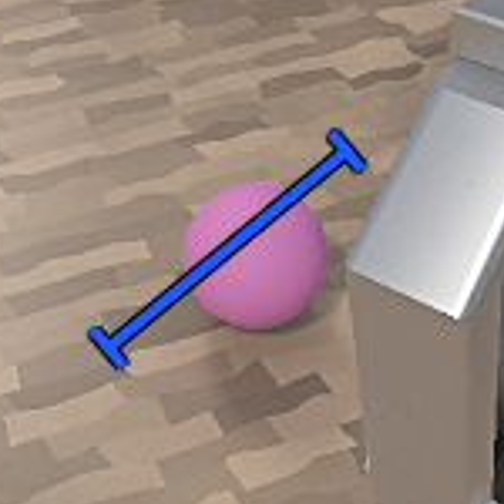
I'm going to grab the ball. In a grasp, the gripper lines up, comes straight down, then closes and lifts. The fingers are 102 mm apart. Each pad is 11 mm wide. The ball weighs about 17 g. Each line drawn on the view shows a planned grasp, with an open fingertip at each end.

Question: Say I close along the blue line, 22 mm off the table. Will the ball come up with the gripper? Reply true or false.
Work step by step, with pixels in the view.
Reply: Open fingertips: [108, 347] and [346, 150]
Way in: clear.
The fingers overlap it by 16 mm from their tips.
Width at the pads: 36 mm
Once gripped, the pads press on it about 10° from head-on.
Weight: about 17 g
Center of mass: [255, 255], 5 mm horizontally from the middle of where it's gripped
The pads can hold that.
Answer: true
